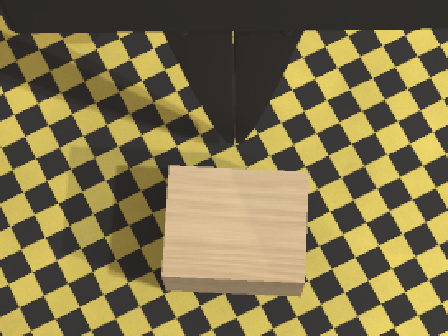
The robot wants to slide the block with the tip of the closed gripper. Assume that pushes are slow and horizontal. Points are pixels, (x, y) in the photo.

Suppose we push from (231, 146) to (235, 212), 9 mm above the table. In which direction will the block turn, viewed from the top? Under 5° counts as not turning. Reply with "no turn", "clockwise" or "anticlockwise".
no turn
